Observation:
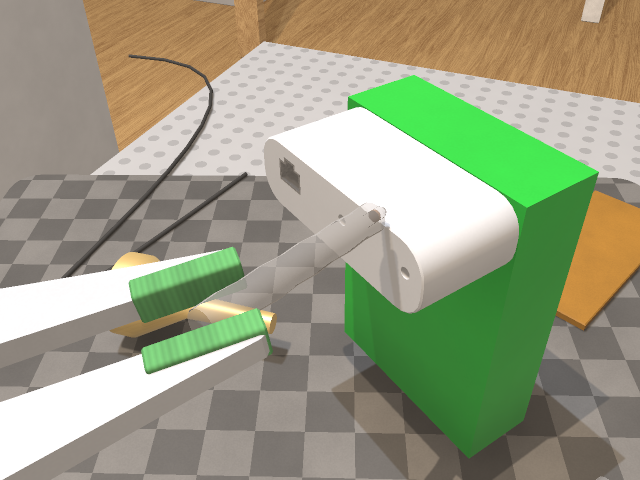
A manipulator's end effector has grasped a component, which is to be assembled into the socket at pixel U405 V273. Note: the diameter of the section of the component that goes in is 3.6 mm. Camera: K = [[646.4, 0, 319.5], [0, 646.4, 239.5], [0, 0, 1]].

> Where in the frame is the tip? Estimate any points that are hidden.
[382, 210]
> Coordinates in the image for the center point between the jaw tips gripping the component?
[252, 297]
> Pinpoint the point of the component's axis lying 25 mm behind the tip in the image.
[329, 244]
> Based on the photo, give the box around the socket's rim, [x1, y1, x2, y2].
[400, 267, 409, 279]
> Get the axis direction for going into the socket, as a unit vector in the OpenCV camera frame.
[0.83, -0.36, 0.43]
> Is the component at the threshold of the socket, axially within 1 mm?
Yes
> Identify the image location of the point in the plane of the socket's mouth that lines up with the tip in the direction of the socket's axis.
[383, 210]
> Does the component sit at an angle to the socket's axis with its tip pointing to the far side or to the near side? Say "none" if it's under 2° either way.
Far side
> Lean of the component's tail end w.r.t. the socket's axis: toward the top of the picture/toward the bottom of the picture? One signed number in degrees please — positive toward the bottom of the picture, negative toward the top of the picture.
7
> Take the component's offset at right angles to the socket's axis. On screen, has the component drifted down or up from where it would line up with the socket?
Up
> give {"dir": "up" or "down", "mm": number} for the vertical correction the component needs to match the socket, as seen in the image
{"dir": "down", "mm": 19}
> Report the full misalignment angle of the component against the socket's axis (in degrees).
19
